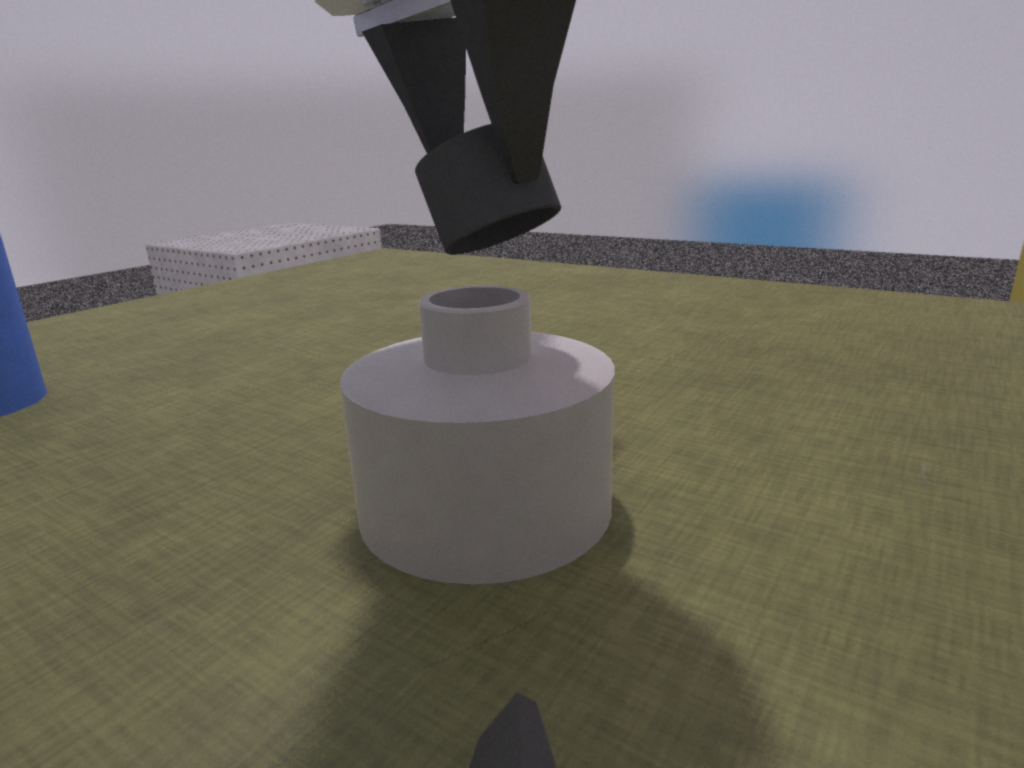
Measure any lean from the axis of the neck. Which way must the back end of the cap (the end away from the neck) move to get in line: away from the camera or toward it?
Toward it
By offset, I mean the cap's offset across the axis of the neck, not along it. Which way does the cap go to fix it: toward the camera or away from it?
Toward the camera, 6 mm.
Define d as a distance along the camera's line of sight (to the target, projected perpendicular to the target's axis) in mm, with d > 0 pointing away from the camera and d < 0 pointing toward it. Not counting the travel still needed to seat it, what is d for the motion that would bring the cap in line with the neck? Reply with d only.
-6
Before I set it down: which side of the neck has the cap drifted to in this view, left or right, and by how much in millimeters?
Right, 9 millimeters
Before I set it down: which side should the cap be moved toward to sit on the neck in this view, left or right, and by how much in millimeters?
Left, 9 millimeters
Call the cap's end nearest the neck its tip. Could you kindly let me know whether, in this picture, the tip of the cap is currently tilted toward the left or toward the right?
The tip is tilted toward the right.
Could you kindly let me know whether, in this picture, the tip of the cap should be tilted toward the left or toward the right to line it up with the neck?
The tip should be tilted toward the left.
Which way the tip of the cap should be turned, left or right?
It should be turned to the left.
